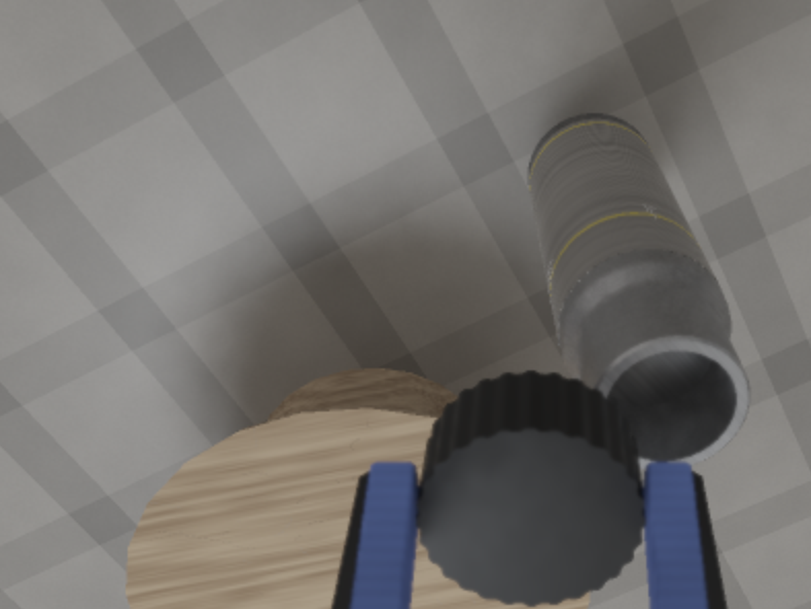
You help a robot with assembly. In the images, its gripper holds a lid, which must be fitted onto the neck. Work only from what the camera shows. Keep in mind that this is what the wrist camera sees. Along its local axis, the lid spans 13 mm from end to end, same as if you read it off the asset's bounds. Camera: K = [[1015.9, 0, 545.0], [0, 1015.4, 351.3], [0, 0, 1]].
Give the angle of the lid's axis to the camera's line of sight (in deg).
37°
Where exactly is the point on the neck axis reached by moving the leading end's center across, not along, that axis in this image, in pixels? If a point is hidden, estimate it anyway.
(686, 452)
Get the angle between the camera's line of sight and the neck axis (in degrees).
37°
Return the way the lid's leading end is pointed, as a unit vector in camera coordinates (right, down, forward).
[0.00, -0.52, 0.86]
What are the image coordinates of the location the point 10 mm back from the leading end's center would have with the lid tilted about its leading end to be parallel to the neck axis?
(537, 507)
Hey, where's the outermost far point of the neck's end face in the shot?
(681, 467)
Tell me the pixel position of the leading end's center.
(531, 460)
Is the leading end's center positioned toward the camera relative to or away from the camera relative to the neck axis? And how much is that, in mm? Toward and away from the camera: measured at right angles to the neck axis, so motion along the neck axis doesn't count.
Toward, 5 mm
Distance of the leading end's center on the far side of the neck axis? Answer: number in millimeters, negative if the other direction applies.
-5
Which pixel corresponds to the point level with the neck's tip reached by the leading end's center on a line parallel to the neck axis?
(526, 414)
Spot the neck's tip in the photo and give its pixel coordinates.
(670, 407)
